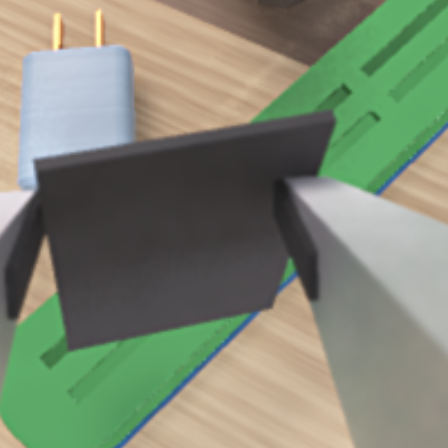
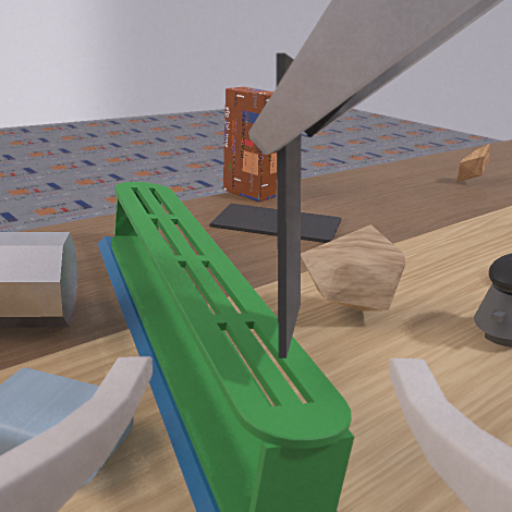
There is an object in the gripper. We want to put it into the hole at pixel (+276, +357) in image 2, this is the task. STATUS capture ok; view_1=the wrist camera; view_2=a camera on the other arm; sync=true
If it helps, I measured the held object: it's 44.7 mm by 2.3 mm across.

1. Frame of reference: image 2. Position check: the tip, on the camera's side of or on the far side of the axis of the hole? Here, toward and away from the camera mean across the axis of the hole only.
Far side

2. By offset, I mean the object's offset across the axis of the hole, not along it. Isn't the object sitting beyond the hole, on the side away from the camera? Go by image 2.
Yes

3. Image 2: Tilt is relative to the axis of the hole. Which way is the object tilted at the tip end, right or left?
Right

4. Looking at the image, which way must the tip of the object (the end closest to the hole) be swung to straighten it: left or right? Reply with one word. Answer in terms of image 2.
left

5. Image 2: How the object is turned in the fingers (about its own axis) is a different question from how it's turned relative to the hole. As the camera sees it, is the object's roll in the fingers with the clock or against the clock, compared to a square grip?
against the clock

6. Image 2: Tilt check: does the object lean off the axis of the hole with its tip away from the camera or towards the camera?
Towards

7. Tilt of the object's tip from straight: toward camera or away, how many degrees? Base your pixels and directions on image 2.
Toward, 5°

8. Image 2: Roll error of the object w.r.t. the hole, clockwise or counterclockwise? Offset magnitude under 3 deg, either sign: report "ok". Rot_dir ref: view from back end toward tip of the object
Clockwise

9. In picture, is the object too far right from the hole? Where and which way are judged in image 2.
Yes

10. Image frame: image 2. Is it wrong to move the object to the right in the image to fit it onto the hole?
Yes

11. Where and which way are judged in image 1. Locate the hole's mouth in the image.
[152, 323]

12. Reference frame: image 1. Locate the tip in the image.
[171, 325]

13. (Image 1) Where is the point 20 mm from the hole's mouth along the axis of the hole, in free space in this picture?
[148, 308]

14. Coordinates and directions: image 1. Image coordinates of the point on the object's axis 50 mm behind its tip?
[181, 222]

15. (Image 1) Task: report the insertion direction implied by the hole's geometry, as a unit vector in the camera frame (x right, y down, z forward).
[-0.04, 0.42, 0.91]

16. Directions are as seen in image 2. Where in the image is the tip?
[290, 328]

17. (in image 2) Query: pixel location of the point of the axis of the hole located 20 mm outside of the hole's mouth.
[286, 297]

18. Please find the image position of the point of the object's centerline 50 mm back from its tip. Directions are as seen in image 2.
[290, 161]

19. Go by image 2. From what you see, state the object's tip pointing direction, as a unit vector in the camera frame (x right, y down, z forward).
[0.02, 0.97, 0.24]

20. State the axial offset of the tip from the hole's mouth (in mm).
8.5 mm

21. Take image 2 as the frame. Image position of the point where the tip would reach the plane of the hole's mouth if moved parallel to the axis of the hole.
[286, 353]

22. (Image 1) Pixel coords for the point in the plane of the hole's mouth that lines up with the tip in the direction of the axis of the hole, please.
[172, 331]
